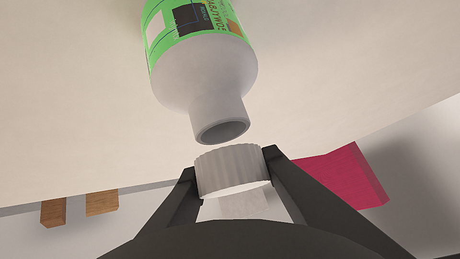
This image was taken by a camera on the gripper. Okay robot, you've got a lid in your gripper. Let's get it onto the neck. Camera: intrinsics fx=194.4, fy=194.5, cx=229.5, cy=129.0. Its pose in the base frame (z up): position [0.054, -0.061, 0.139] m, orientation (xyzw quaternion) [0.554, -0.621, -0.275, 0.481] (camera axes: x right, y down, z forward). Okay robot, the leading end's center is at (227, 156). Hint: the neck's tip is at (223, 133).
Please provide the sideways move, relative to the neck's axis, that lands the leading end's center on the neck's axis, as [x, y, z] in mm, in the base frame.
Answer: [5.9, -0.8, 0.0]

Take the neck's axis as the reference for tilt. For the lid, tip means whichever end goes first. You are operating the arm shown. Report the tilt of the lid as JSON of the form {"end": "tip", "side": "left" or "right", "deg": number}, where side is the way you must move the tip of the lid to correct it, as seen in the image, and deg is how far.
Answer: {"end": "tip", "side": "left", "deg": 4}

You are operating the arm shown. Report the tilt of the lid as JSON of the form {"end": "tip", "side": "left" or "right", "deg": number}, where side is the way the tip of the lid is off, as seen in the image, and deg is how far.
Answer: {"end": "tip", "side": "right", "deg": 4}

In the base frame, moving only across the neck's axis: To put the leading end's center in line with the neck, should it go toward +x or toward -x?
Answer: +x

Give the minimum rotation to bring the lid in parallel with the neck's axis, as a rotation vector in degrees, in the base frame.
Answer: [4, 1, 0]

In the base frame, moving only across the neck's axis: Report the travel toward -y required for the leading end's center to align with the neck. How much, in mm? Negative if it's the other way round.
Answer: 0.8

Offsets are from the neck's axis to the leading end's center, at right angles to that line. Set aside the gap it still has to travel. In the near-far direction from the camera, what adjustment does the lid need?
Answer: Move it nearer the camera.
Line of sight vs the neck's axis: 68 deg
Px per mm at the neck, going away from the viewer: 0.6
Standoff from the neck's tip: 12.7 mm
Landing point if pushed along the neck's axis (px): (222, 137)
